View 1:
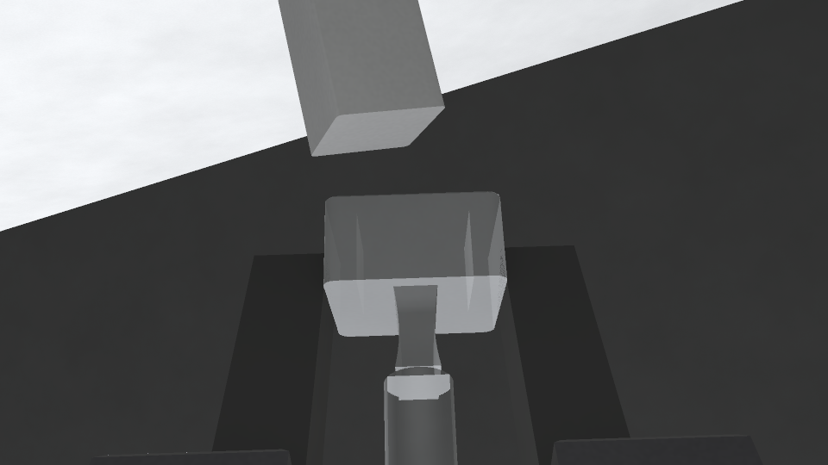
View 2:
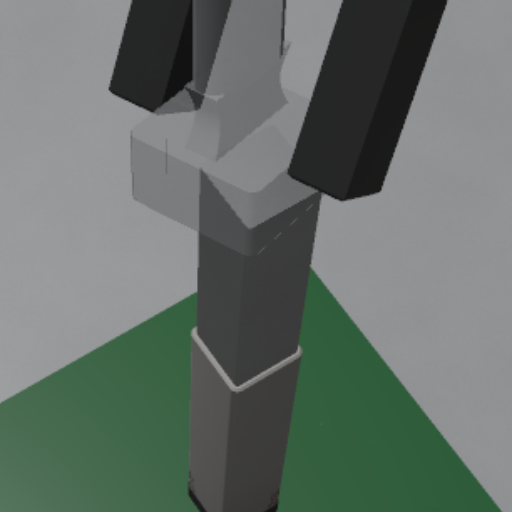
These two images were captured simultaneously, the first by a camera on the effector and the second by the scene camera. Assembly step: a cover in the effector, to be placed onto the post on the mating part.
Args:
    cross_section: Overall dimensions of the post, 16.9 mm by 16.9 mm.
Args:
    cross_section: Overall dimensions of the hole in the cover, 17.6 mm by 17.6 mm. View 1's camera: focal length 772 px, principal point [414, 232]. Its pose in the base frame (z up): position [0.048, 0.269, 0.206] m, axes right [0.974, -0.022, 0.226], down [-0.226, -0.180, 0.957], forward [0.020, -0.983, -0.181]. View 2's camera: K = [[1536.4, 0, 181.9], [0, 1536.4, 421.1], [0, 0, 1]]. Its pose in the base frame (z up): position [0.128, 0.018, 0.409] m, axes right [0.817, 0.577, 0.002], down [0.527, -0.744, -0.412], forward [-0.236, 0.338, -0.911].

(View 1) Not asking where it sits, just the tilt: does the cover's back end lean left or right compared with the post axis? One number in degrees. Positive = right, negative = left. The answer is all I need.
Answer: -10
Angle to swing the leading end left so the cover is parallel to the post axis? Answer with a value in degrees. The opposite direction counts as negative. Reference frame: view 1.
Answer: 10
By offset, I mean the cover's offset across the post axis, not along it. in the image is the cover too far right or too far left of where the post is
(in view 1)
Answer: too far right
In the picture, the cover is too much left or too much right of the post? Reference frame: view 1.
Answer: Too much right
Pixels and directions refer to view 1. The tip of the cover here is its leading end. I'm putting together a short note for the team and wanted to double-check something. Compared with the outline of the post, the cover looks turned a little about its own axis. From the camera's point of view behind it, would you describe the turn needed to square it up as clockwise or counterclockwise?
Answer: Clockwise
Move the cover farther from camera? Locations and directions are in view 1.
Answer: No
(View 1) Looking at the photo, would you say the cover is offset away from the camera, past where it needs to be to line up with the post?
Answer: Yes
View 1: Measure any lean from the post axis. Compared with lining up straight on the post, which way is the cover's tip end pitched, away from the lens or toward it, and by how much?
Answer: Away from the lens, 15°
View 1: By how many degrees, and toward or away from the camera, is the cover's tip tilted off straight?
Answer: 15 degrees, away from the camera.
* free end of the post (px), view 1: [376, 132]
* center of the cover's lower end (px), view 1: [413, 230]
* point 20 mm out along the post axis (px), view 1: [405, 258]
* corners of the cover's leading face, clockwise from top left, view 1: [323, 195], [501, 190], [487, 259], [340, 263]
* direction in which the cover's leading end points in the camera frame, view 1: [-0.03, -0.91, 0.42]
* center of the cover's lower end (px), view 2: [235, 189]
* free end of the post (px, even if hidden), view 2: [261, 175]
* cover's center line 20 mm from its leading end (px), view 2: [238, 93]
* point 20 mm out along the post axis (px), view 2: [267, 111]
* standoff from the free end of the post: 14 mm
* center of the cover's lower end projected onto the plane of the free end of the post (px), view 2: [232, 230]
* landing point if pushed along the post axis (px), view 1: [394, 152]
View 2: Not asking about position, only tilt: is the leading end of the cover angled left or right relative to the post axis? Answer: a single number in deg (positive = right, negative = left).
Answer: 2
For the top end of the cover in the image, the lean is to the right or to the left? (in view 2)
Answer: left
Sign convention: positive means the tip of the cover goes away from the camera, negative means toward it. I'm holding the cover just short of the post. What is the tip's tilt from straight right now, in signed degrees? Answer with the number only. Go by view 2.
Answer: -18
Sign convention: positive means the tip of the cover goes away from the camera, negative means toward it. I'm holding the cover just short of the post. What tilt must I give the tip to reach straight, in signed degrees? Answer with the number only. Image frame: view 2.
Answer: 18
